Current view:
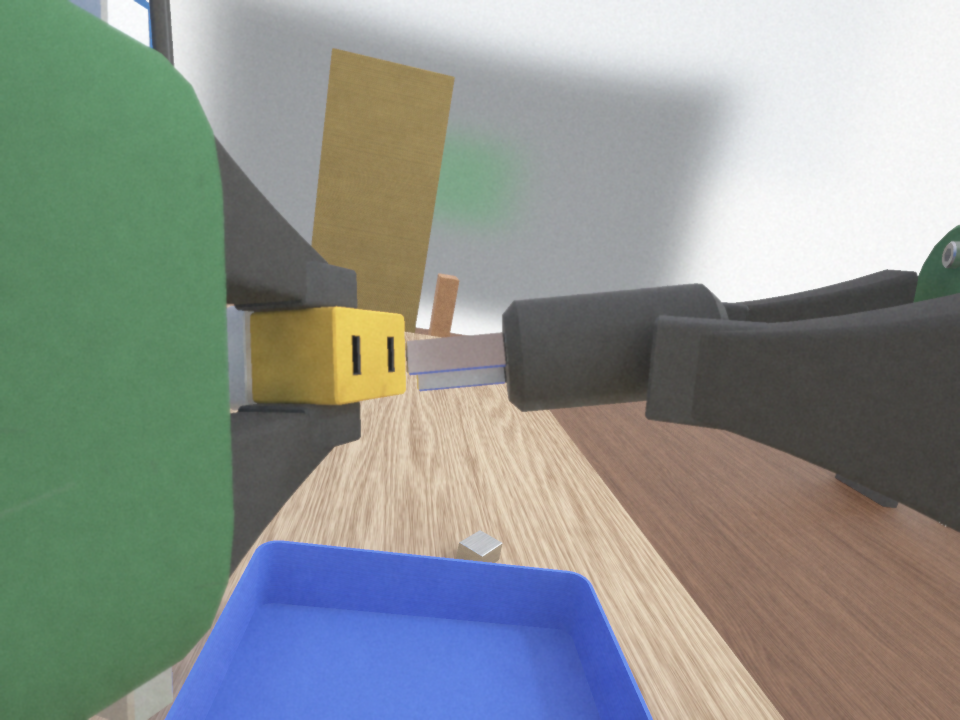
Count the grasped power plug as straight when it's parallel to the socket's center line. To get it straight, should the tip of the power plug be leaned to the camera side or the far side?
Lean it 21° to the far side.
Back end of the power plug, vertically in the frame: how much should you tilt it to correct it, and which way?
4°, down
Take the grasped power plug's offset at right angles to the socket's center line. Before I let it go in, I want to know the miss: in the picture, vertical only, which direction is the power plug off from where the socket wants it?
Down
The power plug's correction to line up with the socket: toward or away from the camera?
Toward
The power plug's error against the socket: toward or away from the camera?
Away
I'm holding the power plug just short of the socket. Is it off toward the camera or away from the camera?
It's off away from the camera.
